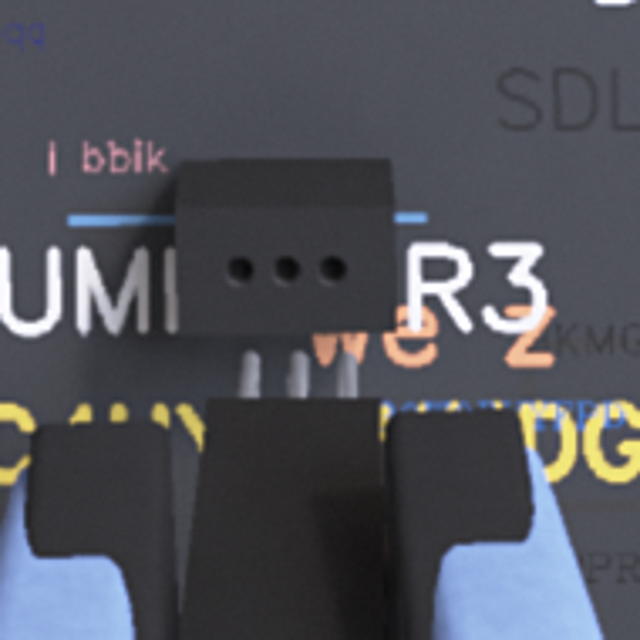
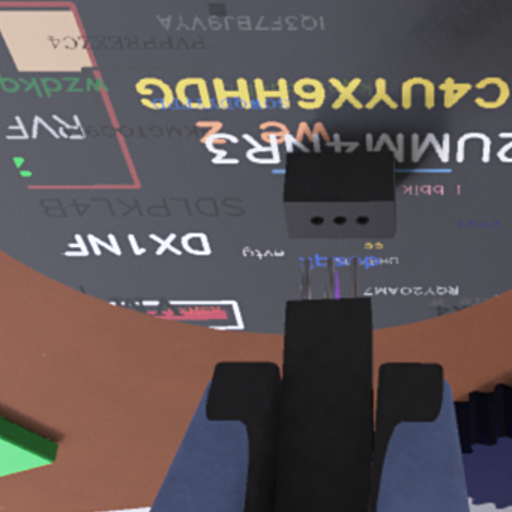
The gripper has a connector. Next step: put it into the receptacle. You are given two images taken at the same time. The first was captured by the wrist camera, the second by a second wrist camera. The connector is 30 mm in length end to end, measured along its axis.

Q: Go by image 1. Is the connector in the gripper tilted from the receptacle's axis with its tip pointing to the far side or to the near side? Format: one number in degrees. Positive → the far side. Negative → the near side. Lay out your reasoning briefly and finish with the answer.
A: If it were straight, the connector would be seen about 25° from end-on
It's seen about 30° from end-on
Its back end leans 30 - 25 = 5° to the far side, so its tip points to the near side
=> -5

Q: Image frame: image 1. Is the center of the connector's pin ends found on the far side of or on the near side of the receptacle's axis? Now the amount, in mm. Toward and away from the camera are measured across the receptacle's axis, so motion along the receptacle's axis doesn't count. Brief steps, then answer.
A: Image 1: tip at [298, 360], receptacle at [286, 270]
Image 2: tip at [330, 260], receptacle at [340, 220]
Let g be the gap along the axis, d the offset away from image 1's camera, and s the offset to the right in image 1
s ≈ 0.7 mm
In image 1 it looks 4.3 mm out along the axis: 0.39 g + 0.92 d - 0.01 s = 4.3
In image 2 it looks 4.4 mm out along the axis: 0.81 g - 0.58 d + 0.03 s = 4.4
Solving: g = 6.7 mm, d = 1.8 mm
=> far side, 1.8 mm

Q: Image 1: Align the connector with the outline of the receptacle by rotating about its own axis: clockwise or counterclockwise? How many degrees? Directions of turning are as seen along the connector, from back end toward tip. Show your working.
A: Across its tip, its midline runs from [241, 361] to [356, 360]
Matched to the receptacle, that would run from [241, 360] to [356, 361]
So it's rolled about 1° counterclockwise
=> clockwise, 1°

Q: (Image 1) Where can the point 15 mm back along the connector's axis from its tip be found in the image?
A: [290, 538]

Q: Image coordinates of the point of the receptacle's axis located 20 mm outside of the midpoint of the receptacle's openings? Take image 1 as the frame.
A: [283, 452]

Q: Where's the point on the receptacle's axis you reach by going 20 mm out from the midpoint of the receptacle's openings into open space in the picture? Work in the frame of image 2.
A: [334, 380]

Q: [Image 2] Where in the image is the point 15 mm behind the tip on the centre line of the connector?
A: [328, 380]

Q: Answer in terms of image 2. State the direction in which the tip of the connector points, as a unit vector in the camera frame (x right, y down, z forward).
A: [-0.06, -0.78, 0.62]

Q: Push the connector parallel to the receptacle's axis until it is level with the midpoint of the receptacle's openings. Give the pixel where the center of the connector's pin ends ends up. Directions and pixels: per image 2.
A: [333, 210]

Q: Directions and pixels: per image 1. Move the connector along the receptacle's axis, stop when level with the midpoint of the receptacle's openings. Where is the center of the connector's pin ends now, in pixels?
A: [299, 304]
